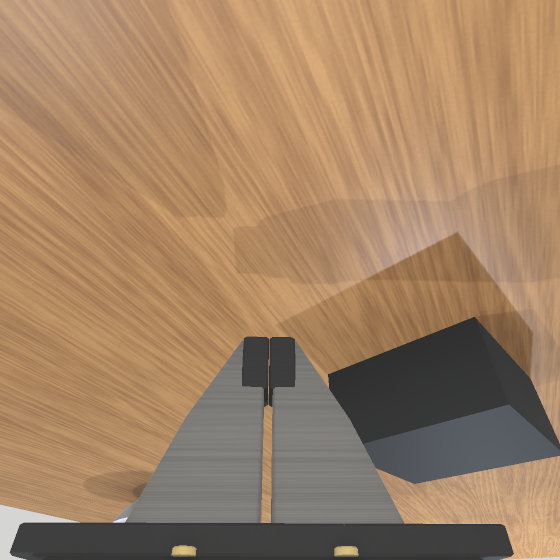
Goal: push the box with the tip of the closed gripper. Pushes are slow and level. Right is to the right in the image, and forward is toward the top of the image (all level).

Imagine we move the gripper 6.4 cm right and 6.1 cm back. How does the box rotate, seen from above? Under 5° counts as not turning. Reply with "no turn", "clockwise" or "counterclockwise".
no turn
